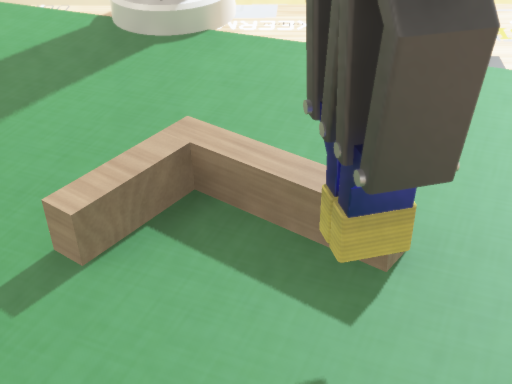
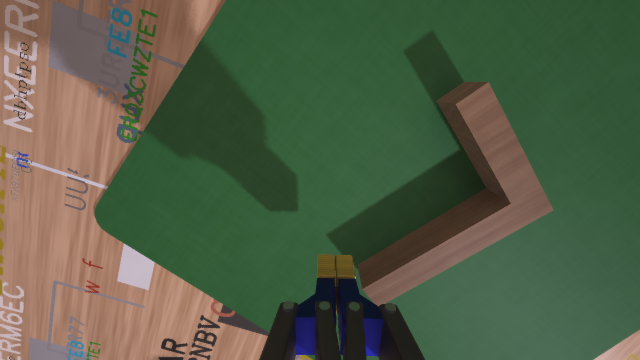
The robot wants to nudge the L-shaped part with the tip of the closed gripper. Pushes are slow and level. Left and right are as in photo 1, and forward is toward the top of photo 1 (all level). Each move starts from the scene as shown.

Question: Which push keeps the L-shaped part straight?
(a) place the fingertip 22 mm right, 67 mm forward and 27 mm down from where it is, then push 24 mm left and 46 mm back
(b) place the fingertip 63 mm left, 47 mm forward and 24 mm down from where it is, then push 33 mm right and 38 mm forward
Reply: (b)

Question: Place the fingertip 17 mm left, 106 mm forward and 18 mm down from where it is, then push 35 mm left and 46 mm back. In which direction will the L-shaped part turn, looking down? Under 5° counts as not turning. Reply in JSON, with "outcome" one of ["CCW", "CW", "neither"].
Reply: {"outcome": "neither"}

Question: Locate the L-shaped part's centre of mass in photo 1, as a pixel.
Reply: (221, 189)
